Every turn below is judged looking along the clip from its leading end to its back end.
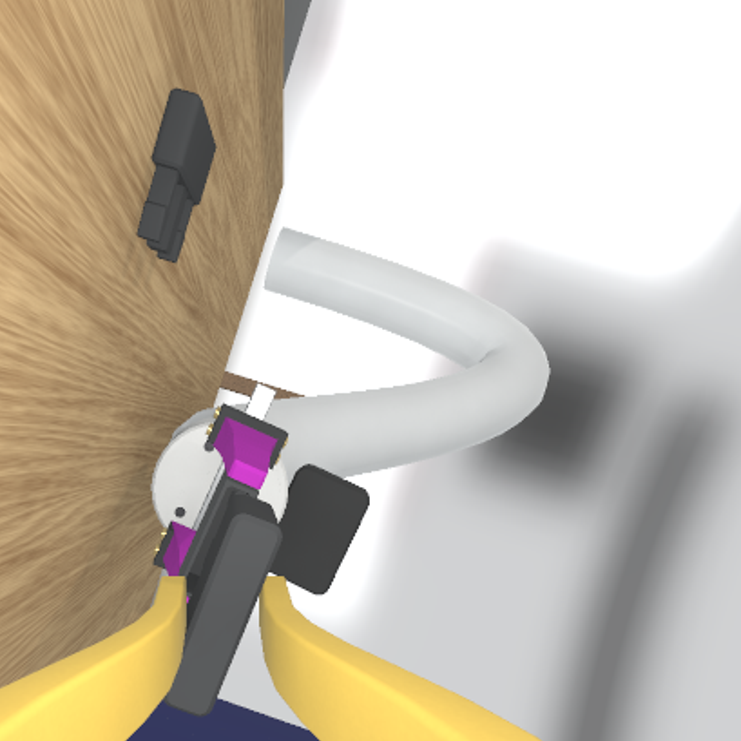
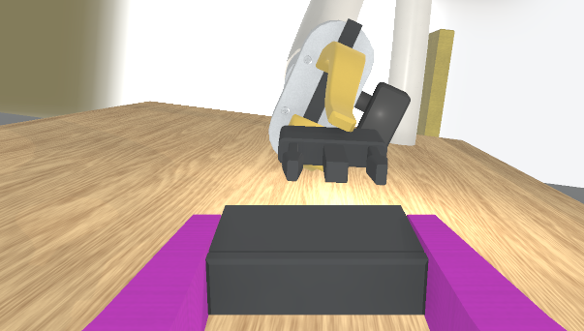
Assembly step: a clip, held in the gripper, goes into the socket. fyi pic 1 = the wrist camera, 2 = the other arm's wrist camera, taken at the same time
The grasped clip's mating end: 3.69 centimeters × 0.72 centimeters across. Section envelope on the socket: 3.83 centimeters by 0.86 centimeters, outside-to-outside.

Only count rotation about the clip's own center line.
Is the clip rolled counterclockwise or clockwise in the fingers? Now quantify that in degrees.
counterclockwise, 21°
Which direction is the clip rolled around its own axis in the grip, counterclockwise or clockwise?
counterclockwise
